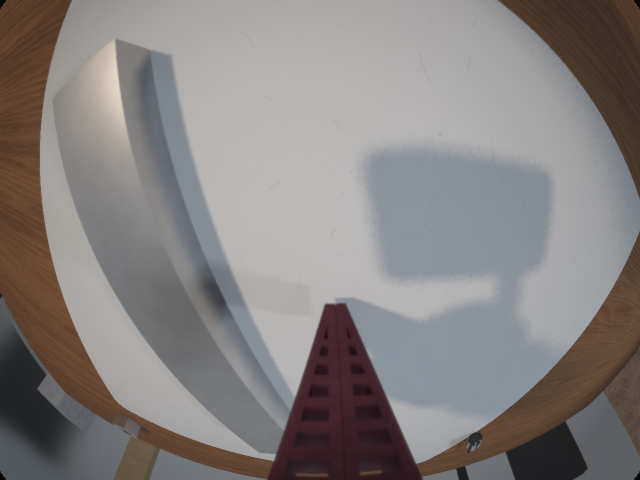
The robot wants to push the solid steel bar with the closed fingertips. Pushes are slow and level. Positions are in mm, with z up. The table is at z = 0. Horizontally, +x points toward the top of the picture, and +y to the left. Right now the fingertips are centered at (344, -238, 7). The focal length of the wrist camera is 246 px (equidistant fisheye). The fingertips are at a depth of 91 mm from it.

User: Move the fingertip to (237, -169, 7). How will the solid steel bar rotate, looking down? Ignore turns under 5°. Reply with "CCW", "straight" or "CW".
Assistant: CW

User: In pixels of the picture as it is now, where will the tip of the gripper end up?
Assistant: (231, 416)

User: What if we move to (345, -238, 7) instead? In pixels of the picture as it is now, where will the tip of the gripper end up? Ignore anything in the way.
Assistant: (334, 315)

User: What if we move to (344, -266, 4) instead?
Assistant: (402, 311)

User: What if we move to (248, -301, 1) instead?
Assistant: (417, 403)

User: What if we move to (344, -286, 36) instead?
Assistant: (477, 365)

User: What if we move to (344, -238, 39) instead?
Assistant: (338, 391)
